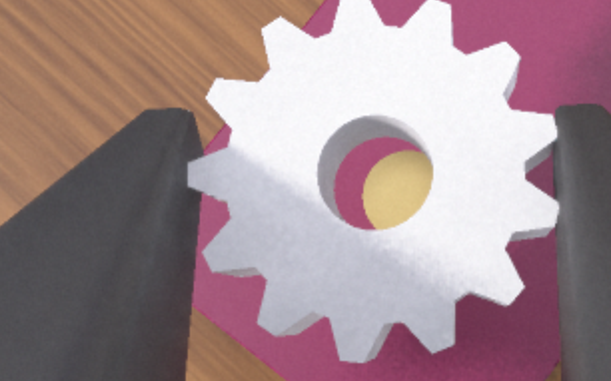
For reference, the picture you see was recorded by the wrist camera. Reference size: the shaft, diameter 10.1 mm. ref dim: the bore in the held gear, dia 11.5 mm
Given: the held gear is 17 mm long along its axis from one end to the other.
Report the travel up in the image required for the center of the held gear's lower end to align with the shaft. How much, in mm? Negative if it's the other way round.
-0.7
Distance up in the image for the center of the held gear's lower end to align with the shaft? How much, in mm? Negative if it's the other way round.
-0.7
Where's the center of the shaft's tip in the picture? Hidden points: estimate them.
x=408, y=195
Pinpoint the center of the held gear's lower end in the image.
x=385, y=188
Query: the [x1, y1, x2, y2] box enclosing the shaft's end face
[362, 150, 453, 241]
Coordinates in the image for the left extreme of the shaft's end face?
x=362, y=195
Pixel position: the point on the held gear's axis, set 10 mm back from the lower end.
x=379, y=179
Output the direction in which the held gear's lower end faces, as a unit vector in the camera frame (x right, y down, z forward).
[-0.01, 0.17, 0.98]
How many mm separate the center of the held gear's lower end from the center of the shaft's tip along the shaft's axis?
Can't tell exactly when looking along the axis: roughly 0 to 13 mm. A side view would settle it.
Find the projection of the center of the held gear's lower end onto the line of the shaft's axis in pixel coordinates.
x=407, y=194
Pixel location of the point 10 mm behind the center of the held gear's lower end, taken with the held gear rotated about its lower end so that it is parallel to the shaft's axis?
x=379, y=179
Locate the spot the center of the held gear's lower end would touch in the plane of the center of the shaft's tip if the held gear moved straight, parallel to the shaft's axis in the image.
x=386, y=189
